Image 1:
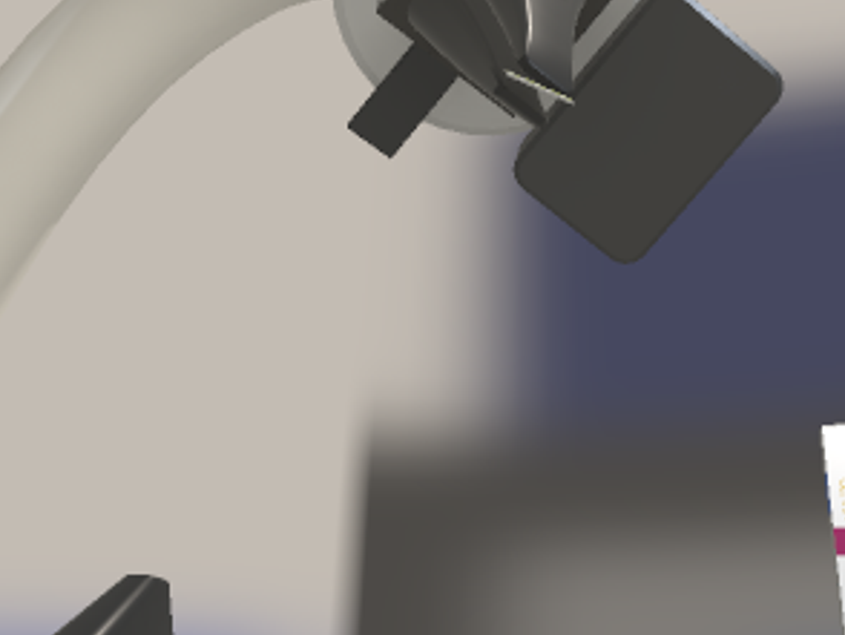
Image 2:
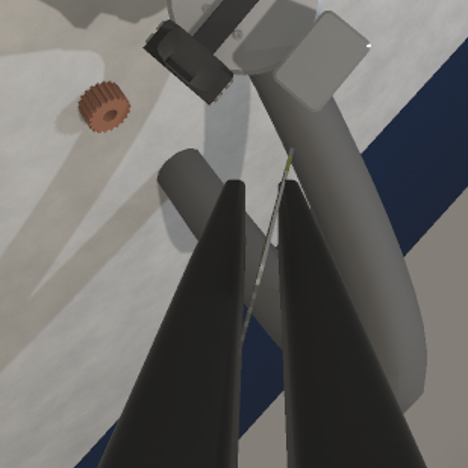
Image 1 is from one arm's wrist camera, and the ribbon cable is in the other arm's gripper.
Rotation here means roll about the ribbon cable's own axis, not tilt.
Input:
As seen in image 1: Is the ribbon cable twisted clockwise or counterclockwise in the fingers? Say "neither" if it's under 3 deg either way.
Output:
Counterclockwise
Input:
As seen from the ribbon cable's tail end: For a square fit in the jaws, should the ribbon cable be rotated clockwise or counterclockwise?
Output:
Counterclockwise
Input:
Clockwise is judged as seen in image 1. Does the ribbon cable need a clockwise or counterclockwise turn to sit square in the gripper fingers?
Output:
Clockwise
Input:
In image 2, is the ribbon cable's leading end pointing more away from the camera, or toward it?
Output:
Away
